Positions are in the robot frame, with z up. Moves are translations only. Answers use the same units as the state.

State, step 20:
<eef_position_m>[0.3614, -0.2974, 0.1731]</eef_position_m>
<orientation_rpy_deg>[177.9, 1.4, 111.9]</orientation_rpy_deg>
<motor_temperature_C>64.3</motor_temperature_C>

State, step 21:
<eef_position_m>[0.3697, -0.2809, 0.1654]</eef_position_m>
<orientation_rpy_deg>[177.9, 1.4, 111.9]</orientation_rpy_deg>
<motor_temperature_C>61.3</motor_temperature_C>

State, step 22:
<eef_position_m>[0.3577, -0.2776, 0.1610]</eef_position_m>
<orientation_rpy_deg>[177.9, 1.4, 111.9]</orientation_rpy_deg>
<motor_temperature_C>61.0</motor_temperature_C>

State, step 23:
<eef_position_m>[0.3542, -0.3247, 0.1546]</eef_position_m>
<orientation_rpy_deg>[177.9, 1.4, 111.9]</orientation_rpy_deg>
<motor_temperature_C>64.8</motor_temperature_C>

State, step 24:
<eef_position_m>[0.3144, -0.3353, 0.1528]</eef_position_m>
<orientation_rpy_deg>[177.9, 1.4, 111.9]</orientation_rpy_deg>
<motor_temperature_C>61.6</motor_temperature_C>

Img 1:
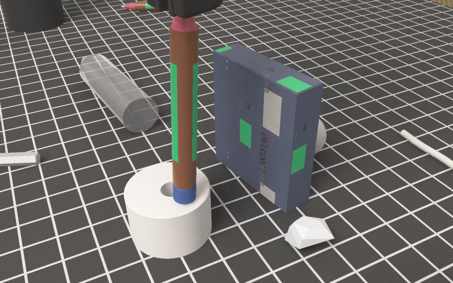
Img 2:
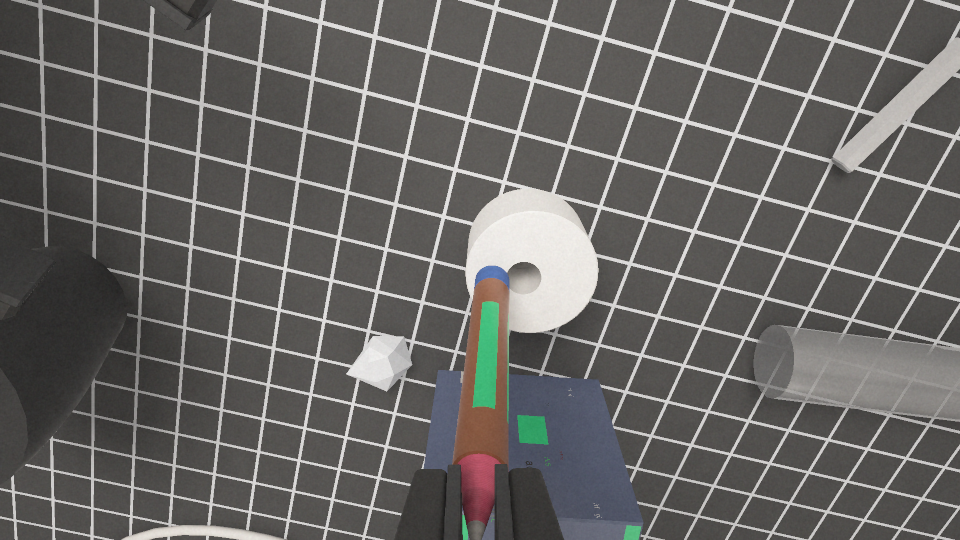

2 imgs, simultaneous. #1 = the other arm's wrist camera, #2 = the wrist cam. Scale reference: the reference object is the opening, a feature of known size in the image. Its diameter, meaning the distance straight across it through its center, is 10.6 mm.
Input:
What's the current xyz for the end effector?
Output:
[0.3144, -0.3353, 0.1528]

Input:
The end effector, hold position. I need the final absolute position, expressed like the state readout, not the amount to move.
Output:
[0.3144, -0.3353, 0.1528]

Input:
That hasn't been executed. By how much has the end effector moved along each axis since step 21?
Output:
[-0.0553, -0.0544, -0.0126]
